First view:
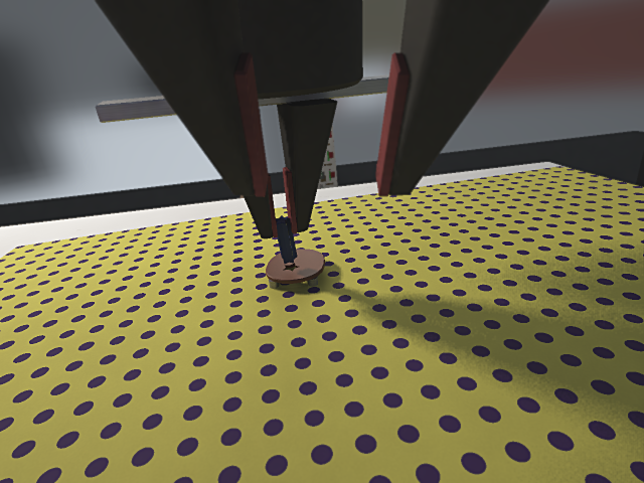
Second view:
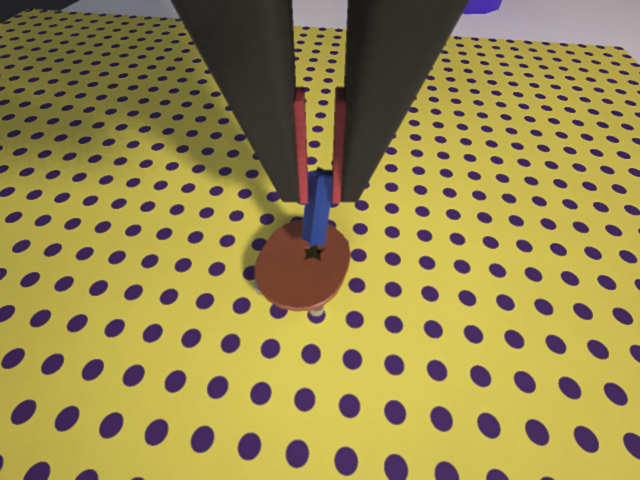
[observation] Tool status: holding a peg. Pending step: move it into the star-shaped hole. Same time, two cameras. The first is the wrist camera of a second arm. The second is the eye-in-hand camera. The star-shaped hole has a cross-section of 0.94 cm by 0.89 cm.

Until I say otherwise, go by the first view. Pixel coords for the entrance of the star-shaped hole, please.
(290, 267)
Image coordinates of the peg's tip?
(289, 259)
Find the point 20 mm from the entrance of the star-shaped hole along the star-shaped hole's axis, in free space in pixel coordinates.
(285, 231)
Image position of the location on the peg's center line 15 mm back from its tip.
(284, 237)
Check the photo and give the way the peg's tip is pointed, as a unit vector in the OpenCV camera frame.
[0.10, 0.76, 0.64]
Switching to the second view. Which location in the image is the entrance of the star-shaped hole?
(313, 250)
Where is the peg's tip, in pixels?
(314, 240)
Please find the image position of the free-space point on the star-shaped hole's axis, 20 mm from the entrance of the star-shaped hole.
(312, 213)
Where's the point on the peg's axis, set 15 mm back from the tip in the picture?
(318, 203)
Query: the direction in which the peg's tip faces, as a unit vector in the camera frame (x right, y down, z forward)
[-0.11, 0.78, 0.62]
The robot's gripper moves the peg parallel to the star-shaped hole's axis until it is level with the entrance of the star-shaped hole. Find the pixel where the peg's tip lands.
(314, 248)
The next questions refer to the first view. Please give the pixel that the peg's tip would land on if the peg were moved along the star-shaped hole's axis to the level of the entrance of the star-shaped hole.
(290, 268)
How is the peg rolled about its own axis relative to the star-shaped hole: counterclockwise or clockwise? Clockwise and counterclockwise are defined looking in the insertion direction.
counterclockwise
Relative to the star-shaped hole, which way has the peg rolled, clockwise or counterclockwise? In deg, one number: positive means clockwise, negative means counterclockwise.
-21.3
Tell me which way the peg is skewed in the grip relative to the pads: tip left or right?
right
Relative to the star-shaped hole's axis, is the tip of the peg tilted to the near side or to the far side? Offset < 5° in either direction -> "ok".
far side
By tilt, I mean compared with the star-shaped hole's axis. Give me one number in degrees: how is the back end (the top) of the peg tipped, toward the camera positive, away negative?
+16.1°
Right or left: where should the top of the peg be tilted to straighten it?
right
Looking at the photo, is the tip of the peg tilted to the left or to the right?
To the right.
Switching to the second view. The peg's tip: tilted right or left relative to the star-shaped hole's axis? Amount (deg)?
5.8° left
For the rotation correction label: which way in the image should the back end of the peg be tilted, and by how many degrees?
Left, 5.8°
